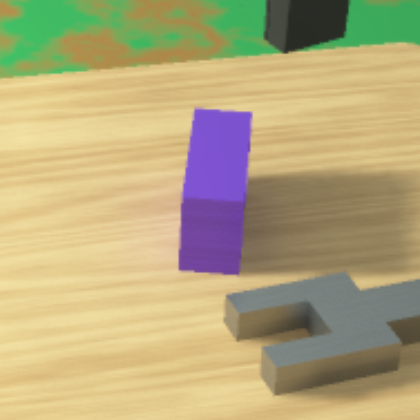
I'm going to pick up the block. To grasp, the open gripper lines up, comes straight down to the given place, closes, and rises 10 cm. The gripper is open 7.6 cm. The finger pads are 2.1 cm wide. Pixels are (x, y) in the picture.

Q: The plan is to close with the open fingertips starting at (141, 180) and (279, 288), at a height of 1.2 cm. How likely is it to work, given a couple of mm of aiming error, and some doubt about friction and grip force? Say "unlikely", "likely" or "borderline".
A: borderline
